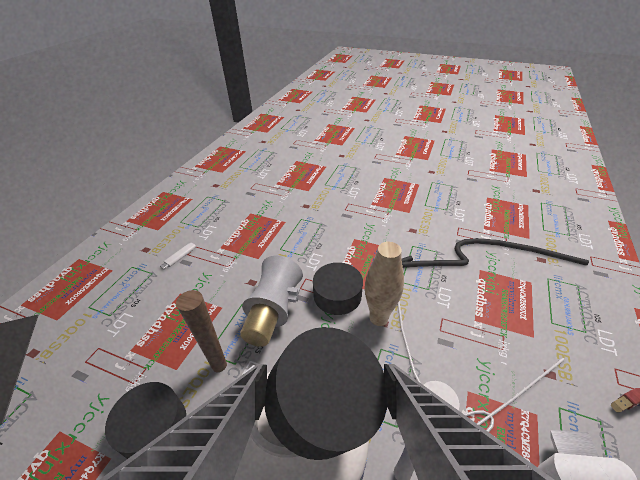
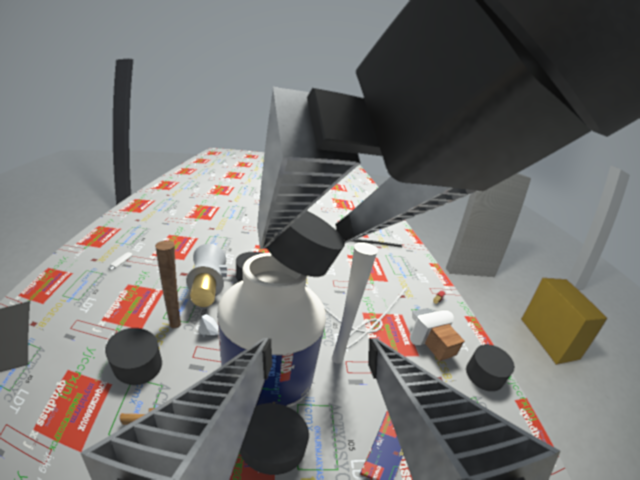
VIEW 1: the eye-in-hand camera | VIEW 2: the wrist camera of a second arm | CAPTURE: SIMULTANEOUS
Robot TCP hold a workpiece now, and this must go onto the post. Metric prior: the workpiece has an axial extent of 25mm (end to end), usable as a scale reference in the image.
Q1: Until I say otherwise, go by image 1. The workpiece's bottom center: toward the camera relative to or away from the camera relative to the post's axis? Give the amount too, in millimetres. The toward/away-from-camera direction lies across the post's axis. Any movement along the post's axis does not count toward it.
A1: Toward, 4 mm
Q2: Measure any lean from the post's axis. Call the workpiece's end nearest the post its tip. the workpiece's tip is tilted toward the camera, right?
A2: no
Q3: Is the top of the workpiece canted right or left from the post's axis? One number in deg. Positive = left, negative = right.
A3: -19
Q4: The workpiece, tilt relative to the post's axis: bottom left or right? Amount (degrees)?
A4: Left, 19°
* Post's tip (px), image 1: (290, 406)
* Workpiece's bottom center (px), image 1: (316, 398)
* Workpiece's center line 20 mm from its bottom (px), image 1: (330, 386)
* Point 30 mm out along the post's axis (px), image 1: (285, 380)
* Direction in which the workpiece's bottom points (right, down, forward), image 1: [-0.34, 0.59, 0.73]
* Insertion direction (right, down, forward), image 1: [0.02, 0.72, 0.69]
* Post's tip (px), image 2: (275, 268)
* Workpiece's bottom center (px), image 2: (295, 253)
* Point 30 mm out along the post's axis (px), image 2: (279, 231)
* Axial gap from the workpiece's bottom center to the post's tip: 12 mm
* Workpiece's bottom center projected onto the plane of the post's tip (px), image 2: (294, 267)
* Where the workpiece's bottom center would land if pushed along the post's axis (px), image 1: (317, 407)
